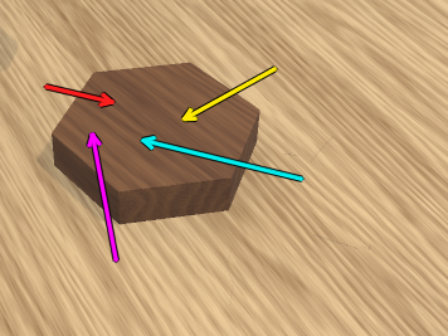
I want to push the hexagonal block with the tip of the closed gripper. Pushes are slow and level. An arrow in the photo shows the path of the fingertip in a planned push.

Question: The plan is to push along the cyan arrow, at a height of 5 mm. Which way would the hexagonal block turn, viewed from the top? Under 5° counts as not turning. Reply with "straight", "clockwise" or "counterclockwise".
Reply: straight
